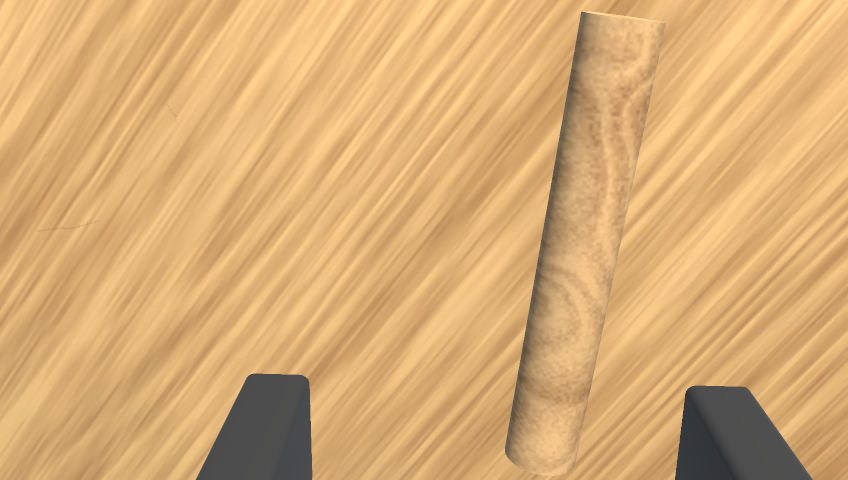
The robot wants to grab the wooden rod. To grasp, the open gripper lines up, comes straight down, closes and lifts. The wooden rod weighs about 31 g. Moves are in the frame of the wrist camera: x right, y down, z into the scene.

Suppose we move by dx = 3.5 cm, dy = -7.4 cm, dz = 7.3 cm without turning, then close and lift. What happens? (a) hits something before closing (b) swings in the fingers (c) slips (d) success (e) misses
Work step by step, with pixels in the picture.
Open fingertips: (473, 102) and (725, 107)
Their height above the table: 0.9 cm
Way in: clear.
The fingers overlap it by 1.3 cm from their tips.
Width at the pads: 2.3 cm
Once gripped, the pads press on it head-on.
Weight: about 31 g
Center of mass: (578, 254), 4.3 cm horizontally from the middle of where it's gripped
The pads can hold that.
Answer: d

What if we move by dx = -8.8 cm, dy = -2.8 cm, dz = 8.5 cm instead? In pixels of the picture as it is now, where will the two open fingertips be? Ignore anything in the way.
(47, 266) and (283, 272)

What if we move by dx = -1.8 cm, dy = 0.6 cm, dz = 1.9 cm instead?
(240, 435) and (567, 445)

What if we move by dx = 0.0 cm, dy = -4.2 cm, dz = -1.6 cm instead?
(299, 204) and (706, 213)

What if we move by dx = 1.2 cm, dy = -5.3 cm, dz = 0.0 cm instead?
(373, 150) and (740, 157)

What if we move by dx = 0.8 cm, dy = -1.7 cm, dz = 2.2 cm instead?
(360, 329) and (683, 337)
